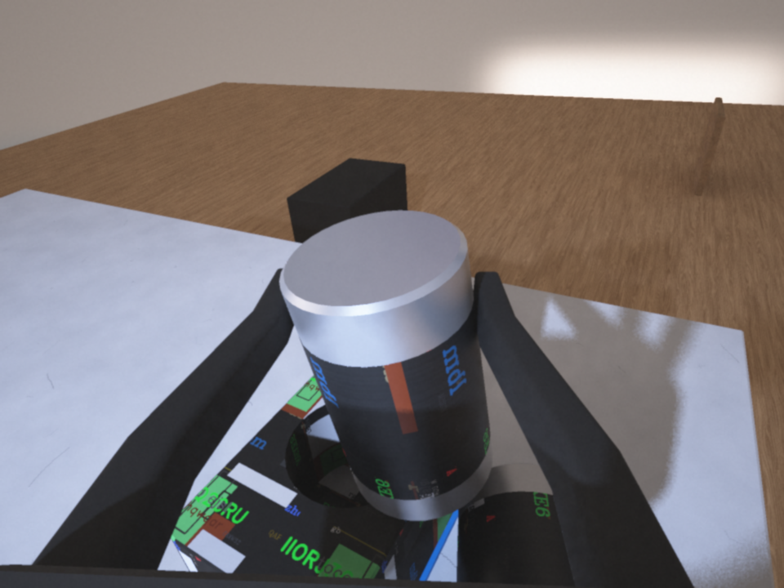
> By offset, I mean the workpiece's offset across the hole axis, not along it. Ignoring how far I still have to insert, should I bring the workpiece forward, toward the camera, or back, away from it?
I should bring it back.
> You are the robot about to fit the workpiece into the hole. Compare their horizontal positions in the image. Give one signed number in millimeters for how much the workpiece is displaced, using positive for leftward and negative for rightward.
-32 mm
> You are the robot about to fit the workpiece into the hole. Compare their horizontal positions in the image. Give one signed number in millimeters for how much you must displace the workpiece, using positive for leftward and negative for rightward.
+32 mm
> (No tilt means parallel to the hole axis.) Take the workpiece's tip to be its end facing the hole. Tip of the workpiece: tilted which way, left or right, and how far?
8° to the right
